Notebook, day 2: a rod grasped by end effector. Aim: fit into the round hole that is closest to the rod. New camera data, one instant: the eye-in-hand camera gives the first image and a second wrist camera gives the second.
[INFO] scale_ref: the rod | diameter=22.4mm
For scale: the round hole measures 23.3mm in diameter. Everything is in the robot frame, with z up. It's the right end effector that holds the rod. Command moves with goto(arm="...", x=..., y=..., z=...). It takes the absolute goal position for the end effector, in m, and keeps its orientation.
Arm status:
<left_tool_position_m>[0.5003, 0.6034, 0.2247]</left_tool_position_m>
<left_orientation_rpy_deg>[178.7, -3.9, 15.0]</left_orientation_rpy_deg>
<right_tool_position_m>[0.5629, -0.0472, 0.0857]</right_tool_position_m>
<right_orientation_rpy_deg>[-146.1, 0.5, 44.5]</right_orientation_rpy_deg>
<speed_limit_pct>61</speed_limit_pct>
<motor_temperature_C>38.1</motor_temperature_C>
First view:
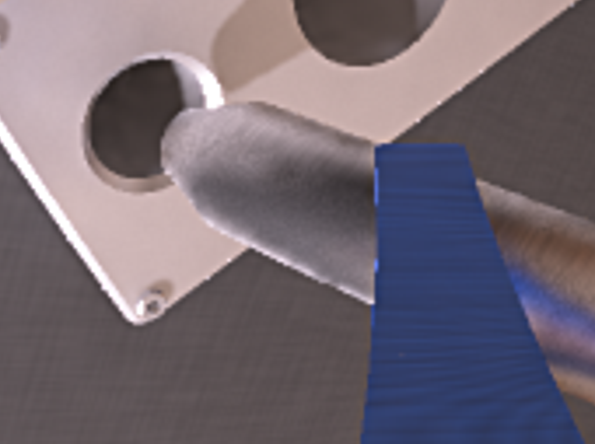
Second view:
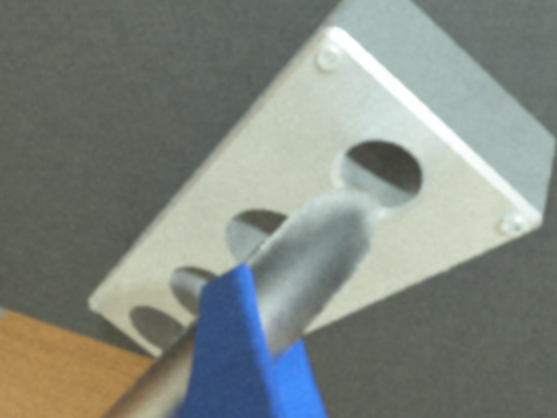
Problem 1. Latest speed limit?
61%
